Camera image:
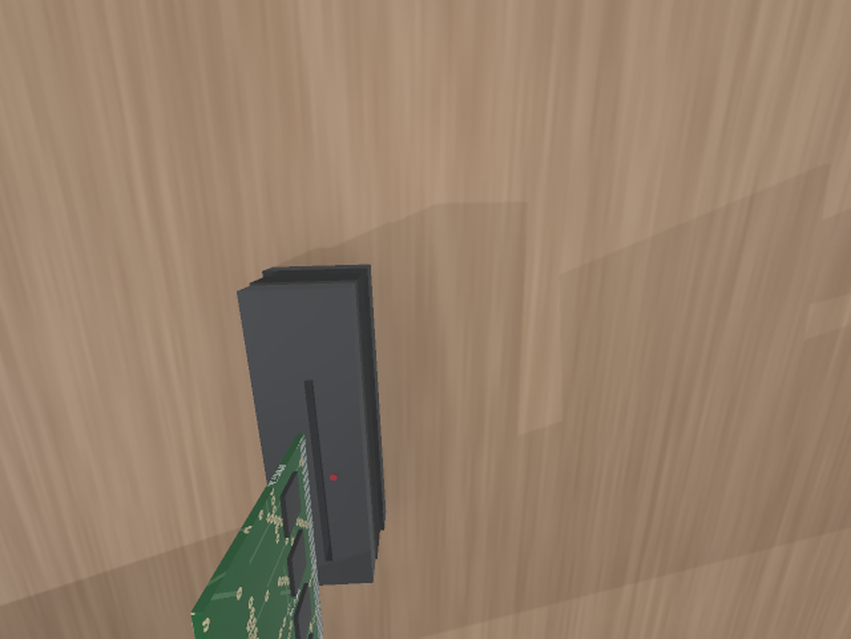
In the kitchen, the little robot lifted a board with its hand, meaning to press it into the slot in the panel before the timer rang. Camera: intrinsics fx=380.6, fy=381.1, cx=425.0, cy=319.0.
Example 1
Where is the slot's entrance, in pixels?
(319,477)

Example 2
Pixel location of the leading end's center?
(311,541)

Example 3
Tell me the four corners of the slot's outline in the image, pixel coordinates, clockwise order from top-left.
(303,381), (312,380), (332,560), (325,560)

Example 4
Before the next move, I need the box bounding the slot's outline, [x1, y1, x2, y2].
[303, 380, 332, 560]

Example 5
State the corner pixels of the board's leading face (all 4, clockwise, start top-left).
(298,436), (305,436), (323,633), (317,633)

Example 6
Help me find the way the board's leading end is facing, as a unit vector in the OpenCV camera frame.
[-0.03, -0.21, 0.98]

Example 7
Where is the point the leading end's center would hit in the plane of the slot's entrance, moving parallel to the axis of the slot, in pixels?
(325,496)

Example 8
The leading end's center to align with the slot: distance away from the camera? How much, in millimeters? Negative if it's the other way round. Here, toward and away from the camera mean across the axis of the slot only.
-6

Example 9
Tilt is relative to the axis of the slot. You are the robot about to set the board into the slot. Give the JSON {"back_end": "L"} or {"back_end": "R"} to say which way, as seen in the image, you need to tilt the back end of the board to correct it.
{"back_end": "R"}

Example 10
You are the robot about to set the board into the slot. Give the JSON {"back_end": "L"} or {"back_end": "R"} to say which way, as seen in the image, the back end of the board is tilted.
{"back_end": "L"}

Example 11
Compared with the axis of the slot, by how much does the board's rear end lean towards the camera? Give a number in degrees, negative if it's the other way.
+3

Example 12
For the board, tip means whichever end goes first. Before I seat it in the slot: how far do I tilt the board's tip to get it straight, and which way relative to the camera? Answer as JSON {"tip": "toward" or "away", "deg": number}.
{"tip": "toward", "deg": 3}
